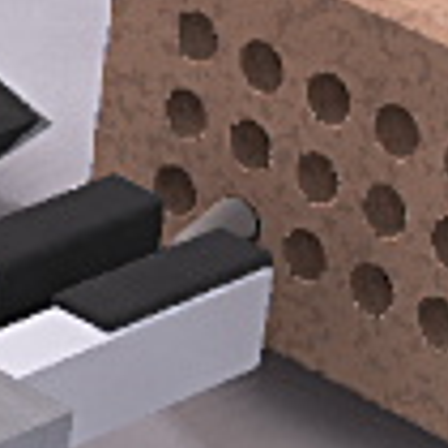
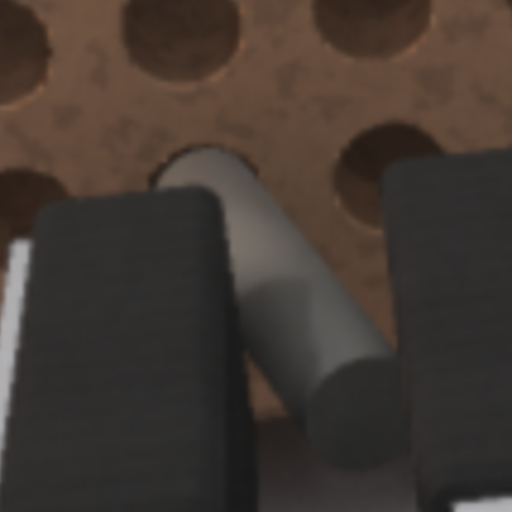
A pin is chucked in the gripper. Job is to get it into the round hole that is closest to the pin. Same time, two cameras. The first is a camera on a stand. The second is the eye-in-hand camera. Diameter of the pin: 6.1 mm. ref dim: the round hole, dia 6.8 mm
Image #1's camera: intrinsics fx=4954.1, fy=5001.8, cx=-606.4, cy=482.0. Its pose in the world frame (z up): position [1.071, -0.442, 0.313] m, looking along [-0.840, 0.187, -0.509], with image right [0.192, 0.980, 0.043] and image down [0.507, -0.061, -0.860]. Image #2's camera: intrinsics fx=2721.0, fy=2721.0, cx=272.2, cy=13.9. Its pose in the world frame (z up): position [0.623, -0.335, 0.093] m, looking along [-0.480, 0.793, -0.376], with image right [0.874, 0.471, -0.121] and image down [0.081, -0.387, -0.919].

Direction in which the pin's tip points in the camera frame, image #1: [0.54, -0.38, 0.75]
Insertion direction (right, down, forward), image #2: [-0.02, -0.38, 0.93]
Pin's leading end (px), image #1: (233, 220)
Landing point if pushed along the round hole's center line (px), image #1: (239, 217)
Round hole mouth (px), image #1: (238, 223)
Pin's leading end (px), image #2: (204, 198)
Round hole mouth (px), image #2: (206, 201)
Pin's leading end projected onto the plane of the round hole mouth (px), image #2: (204, 190)
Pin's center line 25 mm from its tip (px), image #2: (343, 384)
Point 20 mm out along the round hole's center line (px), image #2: (205, 374)
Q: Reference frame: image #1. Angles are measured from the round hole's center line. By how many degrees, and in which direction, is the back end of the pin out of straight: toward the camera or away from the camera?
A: 14°, toward the camera
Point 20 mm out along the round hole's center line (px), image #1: (132, 267)
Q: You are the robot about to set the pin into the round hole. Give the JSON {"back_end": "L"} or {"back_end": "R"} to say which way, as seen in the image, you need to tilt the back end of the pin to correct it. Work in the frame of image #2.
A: {"back_end": "L"}
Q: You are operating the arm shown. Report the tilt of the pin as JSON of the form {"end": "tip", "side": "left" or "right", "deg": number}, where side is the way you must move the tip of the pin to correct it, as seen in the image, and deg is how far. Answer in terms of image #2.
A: {"end": "tip", "side": "right", "deg": 16}
